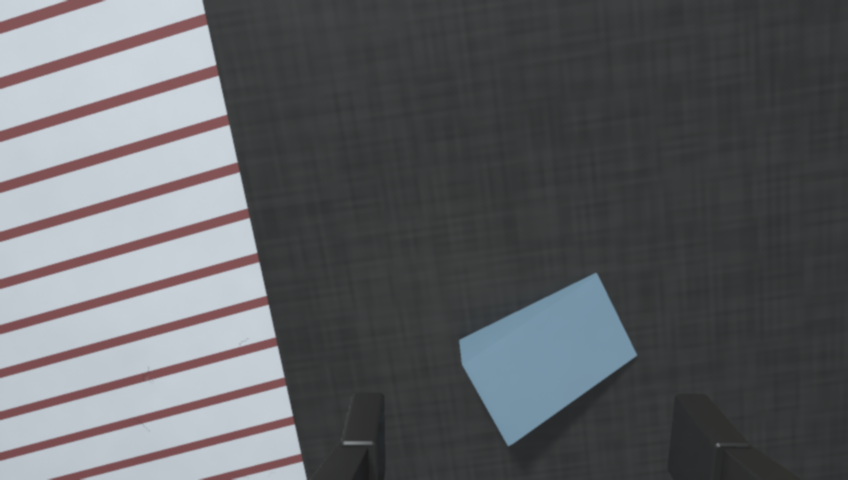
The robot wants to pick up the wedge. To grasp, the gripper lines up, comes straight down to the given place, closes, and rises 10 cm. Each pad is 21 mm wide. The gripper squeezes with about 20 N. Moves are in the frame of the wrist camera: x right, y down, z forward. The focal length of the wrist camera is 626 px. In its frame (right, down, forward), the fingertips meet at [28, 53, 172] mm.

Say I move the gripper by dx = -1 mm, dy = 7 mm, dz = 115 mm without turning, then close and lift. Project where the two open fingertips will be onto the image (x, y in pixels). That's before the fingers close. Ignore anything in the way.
[398, 370] and [568, 371]

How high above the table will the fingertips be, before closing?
17 mm

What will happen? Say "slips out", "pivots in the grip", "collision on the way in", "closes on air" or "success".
slips out
